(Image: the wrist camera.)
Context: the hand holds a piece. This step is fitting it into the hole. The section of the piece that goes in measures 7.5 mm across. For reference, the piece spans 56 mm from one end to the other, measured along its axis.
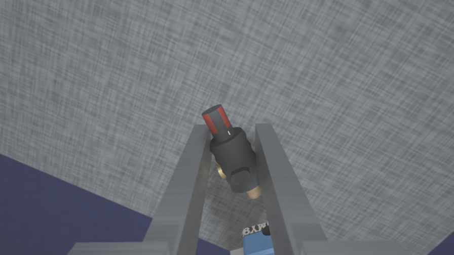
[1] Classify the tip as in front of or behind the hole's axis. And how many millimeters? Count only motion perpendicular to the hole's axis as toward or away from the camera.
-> 2.1 mm behind

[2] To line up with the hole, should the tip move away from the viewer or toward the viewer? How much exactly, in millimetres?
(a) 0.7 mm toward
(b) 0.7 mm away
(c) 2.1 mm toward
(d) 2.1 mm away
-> c

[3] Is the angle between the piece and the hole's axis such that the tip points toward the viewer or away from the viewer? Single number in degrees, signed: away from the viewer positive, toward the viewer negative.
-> -1

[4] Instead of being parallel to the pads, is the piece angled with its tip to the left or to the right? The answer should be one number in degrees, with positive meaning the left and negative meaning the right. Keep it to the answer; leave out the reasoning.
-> -24

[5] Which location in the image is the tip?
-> (255, 194)

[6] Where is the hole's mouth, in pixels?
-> (268, 230)

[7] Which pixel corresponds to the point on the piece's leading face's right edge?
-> (260, 191)

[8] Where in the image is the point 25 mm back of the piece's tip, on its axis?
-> (236, 159)

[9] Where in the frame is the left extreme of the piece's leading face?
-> (249, 197)

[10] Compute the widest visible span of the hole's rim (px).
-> 14

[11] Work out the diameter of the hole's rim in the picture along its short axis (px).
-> 10

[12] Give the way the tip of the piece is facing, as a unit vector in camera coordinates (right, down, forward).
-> [0.43, 0.85, 0.30]

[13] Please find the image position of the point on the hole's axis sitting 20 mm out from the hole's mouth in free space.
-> (258, 203)

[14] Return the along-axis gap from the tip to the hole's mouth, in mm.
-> 25.1

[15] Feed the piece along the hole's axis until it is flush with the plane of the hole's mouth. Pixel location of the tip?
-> (267, 228)

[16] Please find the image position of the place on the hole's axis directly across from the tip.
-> (256, 196)

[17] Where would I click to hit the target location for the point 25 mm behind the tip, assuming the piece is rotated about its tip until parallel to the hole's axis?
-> (241, 157)
